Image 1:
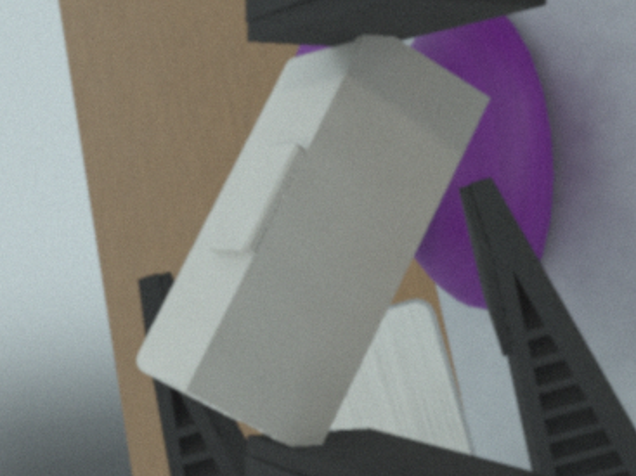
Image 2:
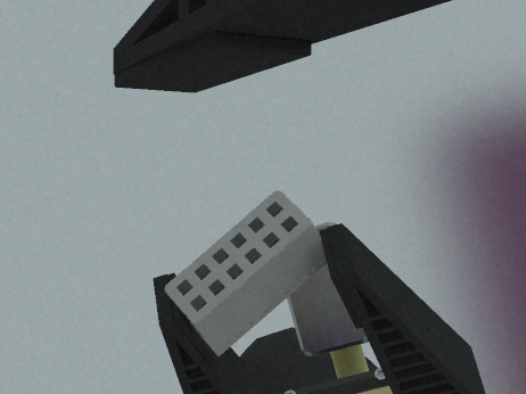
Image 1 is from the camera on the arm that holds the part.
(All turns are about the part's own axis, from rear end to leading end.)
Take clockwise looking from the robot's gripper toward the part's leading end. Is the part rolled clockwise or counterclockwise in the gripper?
Clockwise
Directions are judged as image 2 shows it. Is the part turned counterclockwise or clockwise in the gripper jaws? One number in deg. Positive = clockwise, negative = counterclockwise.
-28
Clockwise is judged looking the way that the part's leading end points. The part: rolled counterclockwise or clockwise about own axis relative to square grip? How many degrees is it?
28 deg clockwise
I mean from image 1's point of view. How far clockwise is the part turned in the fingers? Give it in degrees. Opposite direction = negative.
28
